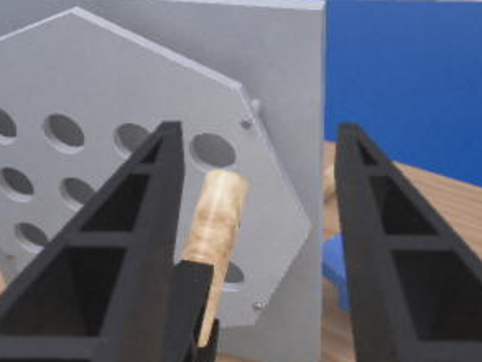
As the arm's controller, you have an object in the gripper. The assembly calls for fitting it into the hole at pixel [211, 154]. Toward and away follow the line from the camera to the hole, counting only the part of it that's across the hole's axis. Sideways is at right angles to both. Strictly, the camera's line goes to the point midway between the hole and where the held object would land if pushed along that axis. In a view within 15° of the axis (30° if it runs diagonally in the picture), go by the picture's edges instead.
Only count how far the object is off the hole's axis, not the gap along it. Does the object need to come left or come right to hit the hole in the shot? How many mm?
Left, 10 mm

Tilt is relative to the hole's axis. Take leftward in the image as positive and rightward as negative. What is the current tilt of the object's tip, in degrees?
12°

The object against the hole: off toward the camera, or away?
toward the camera

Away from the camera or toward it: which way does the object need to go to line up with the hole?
away

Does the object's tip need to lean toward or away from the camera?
It needs to lean away from the camera.

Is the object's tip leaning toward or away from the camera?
It's leaning toward the camera.
